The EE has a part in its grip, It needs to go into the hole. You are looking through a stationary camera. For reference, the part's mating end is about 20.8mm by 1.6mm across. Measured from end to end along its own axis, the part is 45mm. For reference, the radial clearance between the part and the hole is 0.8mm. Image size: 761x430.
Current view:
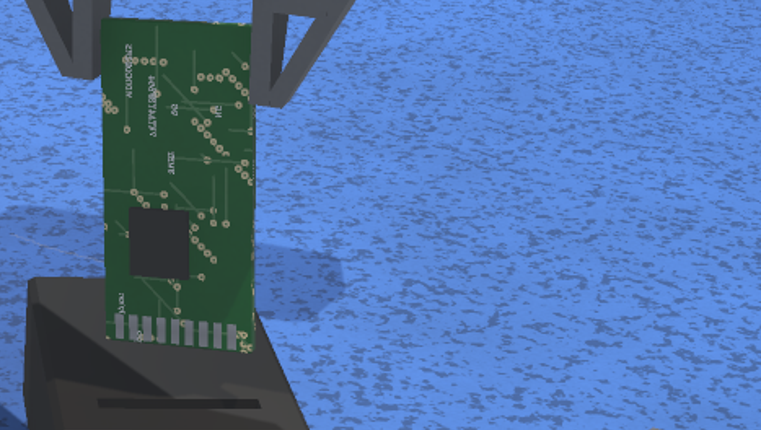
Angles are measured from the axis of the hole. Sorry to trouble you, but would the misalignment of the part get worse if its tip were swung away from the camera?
No
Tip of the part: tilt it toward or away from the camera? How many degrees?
Away, 3.2°
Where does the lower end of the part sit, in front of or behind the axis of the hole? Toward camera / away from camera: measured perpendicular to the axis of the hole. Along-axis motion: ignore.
behind
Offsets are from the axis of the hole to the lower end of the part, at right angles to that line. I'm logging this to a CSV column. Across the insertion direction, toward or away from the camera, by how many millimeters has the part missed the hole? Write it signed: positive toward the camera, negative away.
-3.5
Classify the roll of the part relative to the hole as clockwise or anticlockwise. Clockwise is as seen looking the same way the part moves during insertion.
clockwise
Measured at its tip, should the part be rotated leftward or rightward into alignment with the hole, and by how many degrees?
Leftward, 4.3°
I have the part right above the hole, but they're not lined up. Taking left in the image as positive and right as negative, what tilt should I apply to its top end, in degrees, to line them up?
-4.3°
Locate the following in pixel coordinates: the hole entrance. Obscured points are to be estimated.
(179, 403)
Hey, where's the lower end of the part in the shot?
(179, 345)
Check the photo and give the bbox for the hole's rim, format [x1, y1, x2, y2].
[96, 398, 262, 409]
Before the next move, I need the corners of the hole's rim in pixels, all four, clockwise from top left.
(96, 398), (258, 399), (262, 409), (99, 408)
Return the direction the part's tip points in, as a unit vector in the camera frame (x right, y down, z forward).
[0.01, 0.95, 0.31]
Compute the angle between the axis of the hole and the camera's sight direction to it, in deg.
65.6
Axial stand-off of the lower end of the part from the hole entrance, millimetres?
7.2 mm
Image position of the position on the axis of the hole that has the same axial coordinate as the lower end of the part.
(182, 355)
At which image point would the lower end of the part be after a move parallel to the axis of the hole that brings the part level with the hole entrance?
(176, 392)
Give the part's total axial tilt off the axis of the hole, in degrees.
5.3
